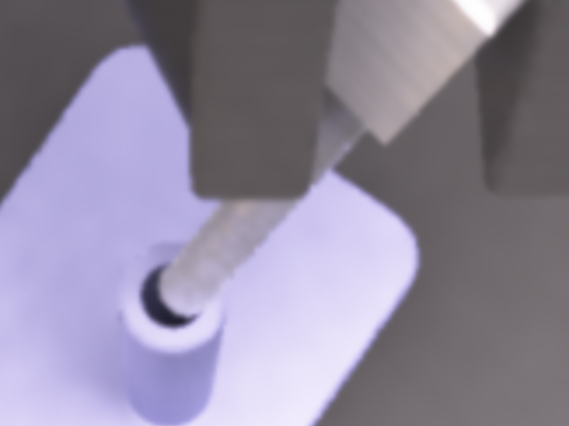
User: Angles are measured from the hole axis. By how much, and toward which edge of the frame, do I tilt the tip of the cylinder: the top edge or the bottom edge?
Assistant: 8.4° toward the top edge

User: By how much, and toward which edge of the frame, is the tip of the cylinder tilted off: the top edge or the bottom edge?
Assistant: 8.4° toward the bottom edge

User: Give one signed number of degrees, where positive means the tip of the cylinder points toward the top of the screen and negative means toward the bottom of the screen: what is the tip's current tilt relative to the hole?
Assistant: -8.4

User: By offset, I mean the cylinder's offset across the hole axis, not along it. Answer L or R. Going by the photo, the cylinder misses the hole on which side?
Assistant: R

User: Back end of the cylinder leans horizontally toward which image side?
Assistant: Right

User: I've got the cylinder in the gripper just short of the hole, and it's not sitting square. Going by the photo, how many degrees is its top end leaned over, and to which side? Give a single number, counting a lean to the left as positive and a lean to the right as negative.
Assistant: -18.3°
